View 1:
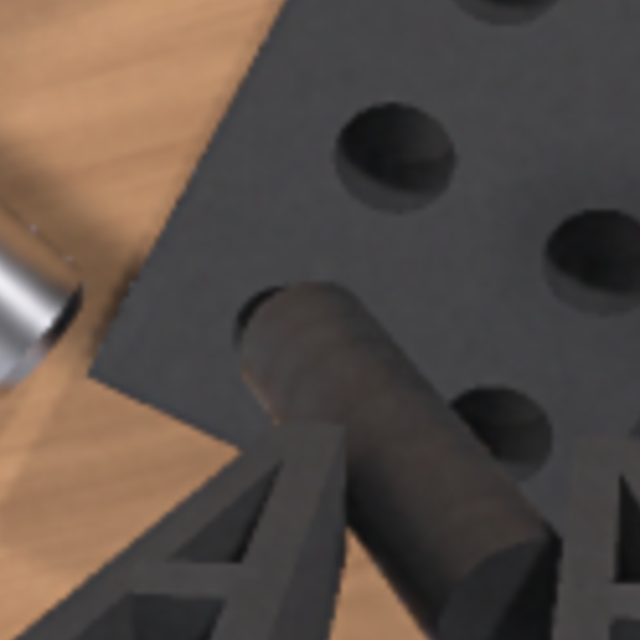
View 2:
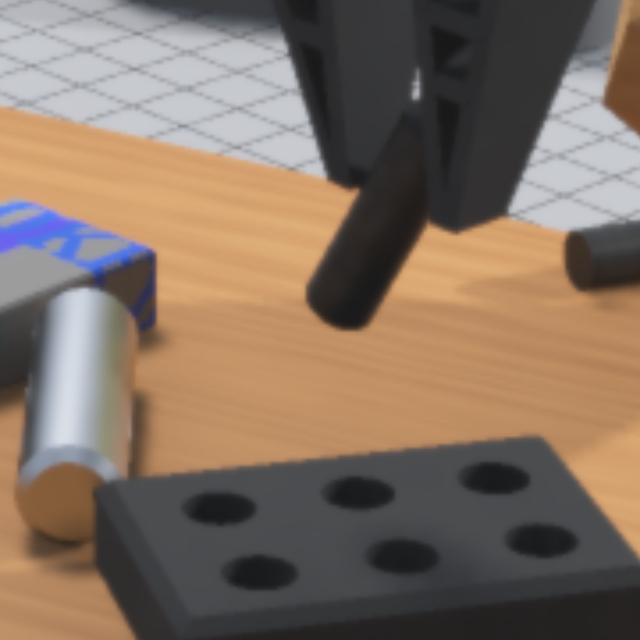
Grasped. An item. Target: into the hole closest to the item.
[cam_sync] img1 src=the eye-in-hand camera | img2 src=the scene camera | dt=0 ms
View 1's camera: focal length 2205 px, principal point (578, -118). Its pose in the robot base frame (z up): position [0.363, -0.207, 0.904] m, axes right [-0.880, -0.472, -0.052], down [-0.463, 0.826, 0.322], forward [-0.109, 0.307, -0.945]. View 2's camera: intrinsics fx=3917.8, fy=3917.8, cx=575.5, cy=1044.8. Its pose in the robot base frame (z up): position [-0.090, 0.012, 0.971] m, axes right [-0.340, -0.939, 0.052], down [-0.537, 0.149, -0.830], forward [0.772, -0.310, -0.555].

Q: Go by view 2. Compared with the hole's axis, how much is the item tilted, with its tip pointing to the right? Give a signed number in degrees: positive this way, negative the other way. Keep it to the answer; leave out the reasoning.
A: -21
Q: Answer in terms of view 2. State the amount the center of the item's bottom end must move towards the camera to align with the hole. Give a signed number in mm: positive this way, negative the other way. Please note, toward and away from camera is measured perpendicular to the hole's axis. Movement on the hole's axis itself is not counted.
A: 1.0
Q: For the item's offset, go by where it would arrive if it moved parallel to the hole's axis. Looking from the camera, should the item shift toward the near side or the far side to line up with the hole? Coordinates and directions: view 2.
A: Near side
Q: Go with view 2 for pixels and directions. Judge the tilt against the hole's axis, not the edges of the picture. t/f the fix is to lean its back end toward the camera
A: false
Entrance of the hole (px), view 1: (394, 159)
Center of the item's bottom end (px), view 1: (304, 342)
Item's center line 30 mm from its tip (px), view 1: (496, 592)
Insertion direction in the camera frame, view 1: [0.05, -0.32, 0.95]
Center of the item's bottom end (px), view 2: (339, 302)
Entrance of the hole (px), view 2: (357, 493)
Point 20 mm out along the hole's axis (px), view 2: (361, 348)
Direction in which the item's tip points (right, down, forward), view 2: [-0.42, 0.51, 0.75]
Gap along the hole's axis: 25.7 mm
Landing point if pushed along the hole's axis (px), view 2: (335, 489)
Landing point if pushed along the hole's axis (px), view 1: (360, 173)
